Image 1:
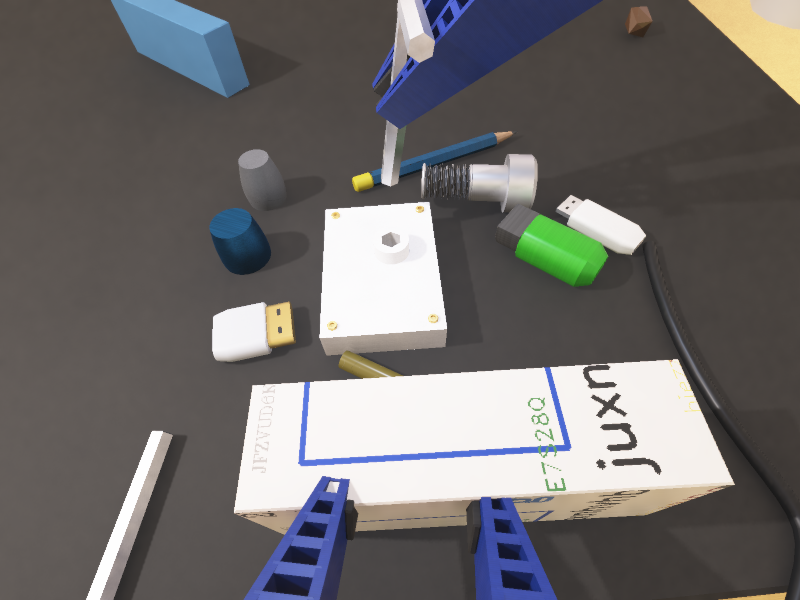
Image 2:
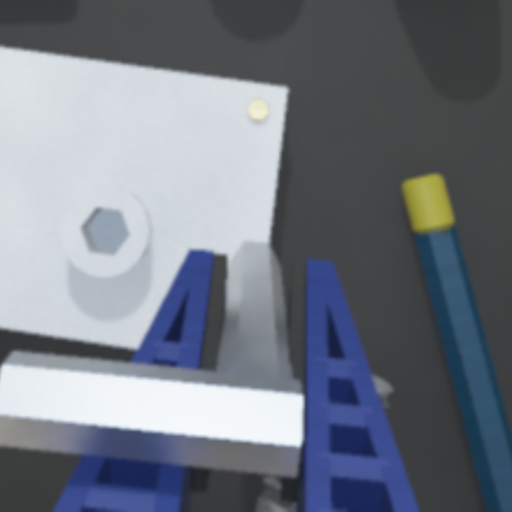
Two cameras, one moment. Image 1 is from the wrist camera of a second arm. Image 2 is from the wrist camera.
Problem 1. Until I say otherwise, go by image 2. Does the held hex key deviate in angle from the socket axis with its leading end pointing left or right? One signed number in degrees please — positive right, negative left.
1.5
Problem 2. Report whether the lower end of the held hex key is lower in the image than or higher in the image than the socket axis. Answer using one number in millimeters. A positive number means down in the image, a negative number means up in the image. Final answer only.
5.4
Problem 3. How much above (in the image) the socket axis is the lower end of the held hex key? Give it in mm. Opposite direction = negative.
-5.4
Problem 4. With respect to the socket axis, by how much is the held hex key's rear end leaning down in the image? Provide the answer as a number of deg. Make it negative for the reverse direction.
8.9
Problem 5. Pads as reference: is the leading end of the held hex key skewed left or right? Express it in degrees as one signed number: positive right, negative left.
-1.2
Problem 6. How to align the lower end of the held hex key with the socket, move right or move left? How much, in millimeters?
left, 29.0 mm
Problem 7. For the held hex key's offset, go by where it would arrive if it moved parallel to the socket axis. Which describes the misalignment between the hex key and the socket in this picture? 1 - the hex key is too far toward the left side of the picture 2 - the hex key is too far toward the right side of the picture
2
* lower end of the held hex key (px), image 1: (389, 180)
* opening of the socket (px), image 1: (390, 239)
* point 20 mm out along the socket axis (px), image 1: (388, 208)
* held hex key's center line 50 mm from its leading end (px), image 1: (401, 82)
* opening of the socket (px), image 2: (105, 231)
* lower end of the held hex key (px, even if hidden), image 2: (254, 263)
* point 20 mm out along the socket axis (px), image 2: (90, 234)
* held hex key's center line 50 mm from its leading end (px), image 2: (254, 346)
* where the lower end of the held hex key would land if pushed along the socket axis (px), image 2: (253, 260)
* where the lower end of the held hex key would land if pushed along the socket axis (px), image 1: (390, 196)
